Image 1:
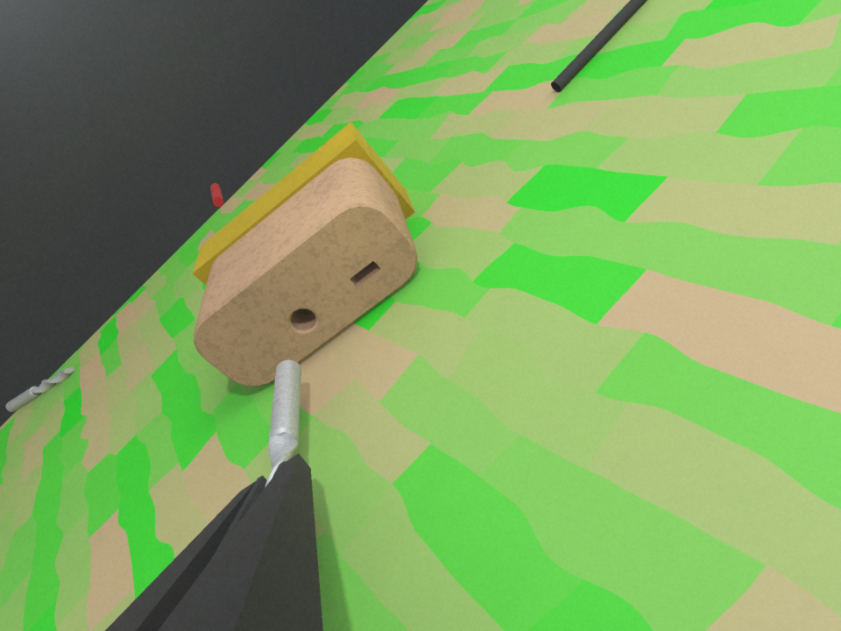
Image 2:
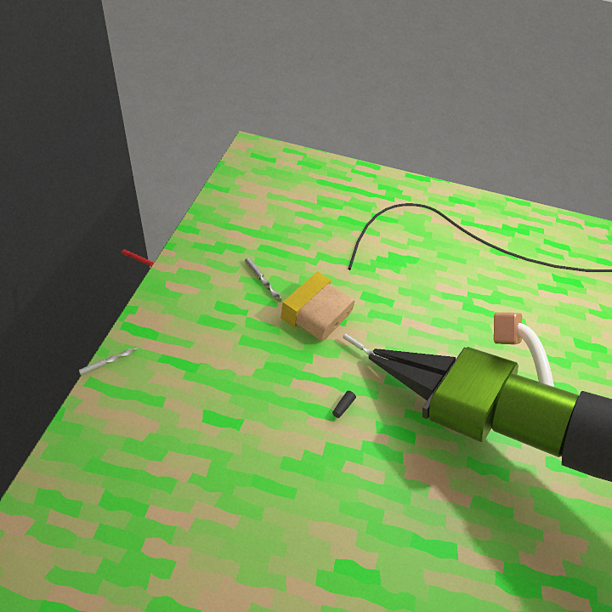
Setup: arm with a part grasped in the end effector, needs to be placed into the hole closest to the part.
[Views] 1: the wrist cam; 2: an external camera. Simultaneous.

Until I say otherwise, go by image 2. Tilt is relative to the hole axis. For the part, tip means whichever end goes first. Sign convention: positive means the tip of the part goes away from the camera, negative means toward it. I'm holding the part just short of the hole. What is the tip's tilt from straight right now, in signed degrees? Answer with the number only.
2
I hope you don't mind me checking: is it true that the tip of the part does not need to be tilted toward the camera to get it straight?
No
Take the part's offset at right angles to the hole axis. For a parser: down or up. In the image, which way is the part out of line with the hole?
down
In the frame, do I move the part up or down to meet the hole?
up
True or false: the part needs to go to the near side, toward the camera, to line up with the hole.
False
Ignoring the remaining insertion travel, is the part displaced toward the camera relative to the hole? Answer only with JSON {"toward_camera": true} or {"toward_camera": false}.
{"toward_camera": true}
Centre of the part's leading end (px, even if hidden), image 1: (288, 368)
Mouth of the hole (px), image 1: (303, 320)
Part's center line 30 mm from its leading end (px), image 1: (283, 441)
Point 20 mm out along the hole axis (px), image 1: (303, 359)
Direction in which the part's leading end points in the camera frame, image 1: [-0.14, -0.51, 0.85]
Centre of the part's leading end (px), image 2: (344, 335)
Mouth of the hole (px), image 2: (336, 324)
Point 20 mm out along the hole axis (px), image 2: (348, 333)
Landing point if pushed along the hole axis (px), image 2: (333, 328)
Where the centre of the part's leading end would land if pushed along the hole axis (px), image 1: (289, 334)
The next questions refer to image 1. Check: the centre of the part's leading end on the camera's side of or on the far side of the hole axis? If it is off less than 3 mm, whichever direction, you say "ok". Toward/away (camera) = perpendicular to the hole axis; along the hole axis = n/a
Far side
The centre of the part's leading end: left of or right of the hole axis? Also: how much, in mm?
Left, 4.1 mm
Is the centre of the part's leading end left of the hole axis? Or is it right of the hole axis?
Left
